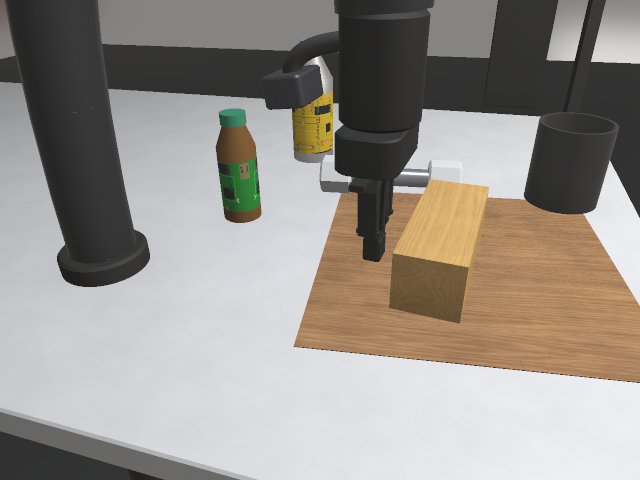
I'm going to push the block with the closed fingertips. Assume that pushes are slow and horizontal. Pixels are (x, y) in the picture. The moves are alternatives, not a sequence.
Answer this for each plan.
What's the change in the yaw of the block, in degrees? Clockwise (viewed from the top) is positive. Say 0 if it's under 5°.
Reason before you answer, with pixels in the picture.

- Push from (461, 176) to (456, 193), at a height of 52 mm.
Center of mass: (443, 242)
Looking along the push, its line passes 1 mm left of the center of mass.
That leaves almost no lever to turn it.
Answer: 0

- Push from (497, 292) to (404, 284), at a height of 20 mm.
Center of mass: (443, 242)
Looking along the push, its line passes 65 mm left of the center of mass.
Pushing on the left turns it clockwise.
Answer: 35
